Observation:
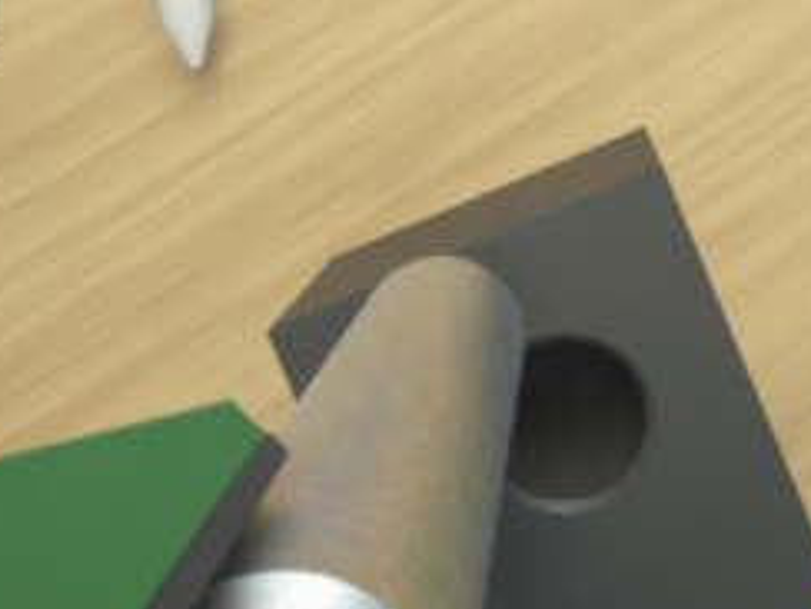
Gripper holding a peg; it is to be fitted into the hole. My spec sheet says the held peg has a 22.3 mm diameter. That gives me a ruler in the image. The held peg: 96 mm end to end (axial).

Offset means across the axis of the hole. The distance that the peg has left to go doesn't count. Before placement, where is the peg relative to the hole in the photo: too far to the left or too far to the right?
It's too far to the left.
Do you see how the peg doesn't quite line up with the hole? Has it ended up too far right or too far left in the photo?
It's ended up too far left.
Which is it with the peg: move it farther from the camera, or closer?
Move it farther from the camera, 11.1 mm.
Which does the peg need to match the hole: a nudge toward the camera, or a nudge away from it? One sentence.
It needs a nudge away from the camera.
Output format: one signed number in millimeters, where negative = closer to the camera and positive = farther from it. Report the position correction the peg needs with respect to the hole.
11.1
